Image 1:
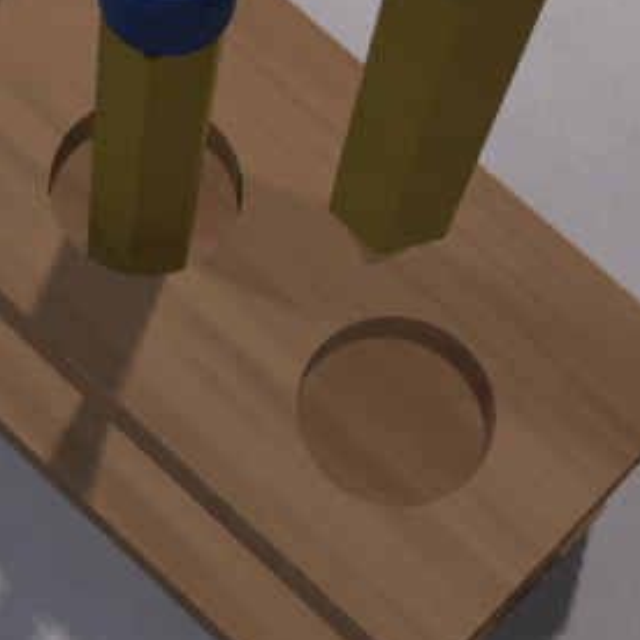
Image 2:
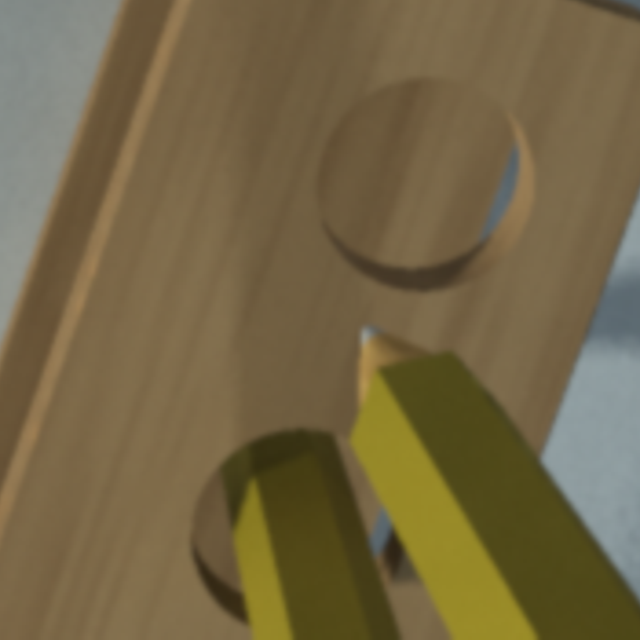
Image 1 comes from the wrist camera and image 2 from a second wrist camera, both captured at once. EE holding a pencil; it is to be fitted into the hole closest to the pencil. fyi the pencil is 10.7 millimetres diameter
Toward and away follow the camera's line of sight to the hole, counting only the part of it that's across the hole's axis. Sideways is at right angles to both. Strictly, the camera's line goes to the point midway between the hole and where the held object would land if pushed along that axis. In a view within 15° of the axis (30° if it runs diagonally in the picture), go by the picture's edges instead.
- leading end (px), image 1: [370, 260]
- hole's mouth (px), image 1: [396, 410]
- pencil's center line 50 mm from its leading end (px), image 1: [445, 38]
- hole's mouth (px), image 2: [425, 185]
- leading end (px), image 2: [369, 332]
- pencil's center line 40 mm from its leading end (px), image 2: [511, 562]
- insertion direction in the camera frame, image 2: [-0.07, -0.11, 0.99]
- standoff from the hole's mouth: 14.3 mm
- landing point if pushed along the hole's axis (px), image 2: [345, 272]
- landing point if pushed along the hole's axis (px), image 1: [350, 315]
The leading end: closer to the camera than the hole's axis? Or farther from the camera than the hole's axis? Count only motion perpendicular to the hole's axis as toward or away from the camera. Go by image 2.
farther
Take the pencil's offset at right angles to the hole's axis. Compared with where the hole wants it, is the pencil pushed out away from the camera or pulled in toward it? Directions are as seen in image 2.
Pushed out
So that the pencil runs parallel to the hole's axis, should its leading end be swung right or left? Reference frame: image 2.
right
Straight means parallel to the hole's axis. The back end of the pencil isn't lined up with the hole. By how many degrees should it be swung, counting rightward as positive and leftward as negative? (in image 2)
-3.6°
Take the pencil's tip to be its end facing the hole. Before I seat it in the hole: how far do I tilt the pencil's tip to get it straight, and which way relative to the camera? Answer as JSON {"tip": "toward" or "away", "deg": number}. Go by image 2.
{"tip": "away", "deg": 1.8}
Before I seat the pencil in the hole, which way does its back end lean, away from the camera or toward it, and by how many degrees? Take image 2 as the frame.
Away from the camera, by 1.8 degrees.
